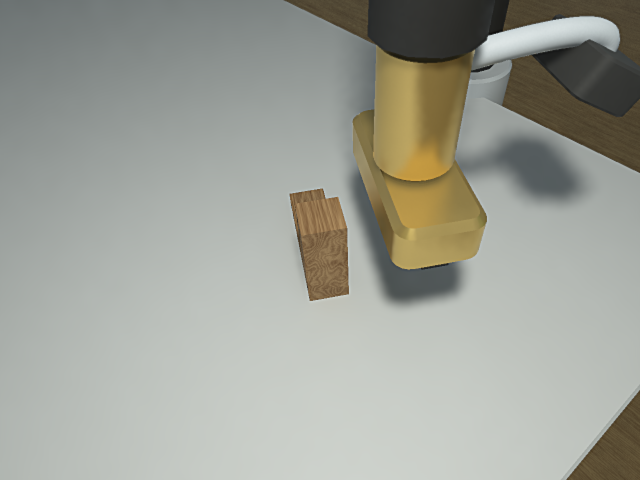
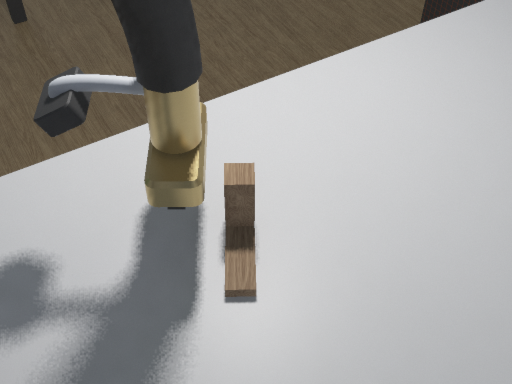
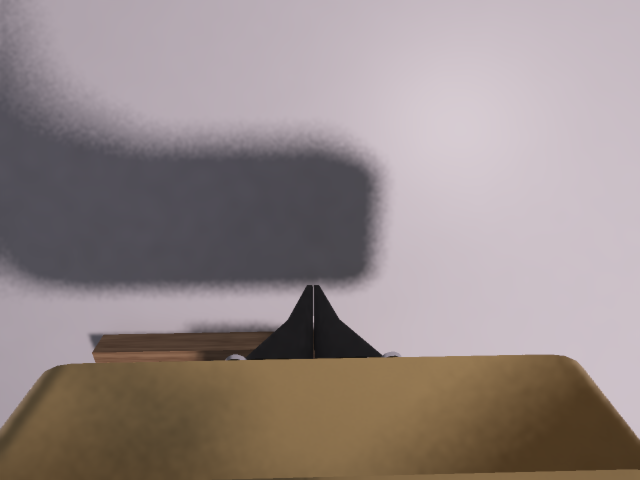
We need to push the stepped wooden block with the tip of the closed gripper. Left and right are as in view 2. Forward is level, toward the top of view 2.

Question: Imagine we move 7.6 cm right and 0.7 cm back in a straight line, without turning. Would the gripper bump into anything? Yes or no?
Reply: Yes
